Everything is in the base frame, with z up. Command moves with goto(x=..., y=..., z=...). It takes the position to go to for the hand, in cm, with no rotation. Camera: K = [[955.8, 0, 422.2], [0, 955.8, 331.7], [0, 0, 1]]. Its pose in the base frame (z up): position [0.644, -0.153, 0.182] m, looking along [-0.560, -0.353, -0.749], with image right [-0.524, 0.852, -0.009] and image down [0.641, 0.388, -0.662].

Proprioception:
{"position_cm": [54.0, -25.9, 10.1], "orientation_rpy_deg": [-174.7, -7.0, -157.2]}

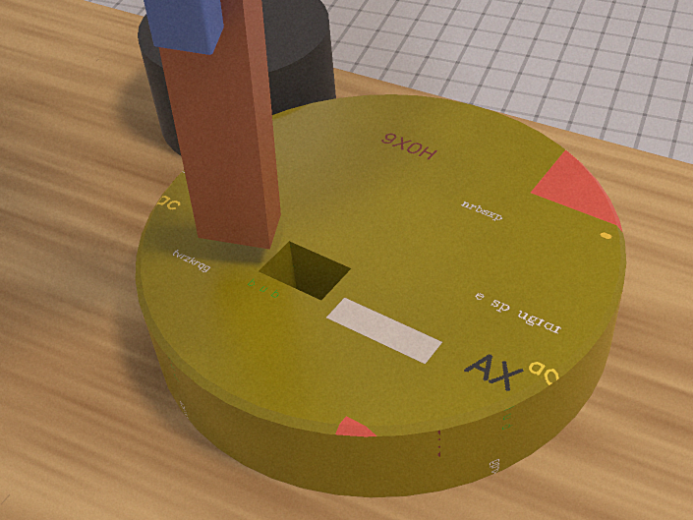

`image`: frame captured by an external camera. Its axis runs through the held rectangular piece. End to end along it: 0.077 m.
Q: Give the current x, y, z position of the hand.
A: [54.0, -25.9, 10.1]
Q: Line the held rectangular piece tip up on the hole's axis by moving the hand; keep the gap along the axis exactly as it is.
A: goto(x=53.8, y=-24.5, z=10.1)
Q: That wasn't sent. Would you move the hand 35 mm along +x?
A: goto(x=57.5, y=-25.9, z=10.1)
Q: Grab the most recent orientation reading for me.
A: [-174.7, -7.0, -157.2]
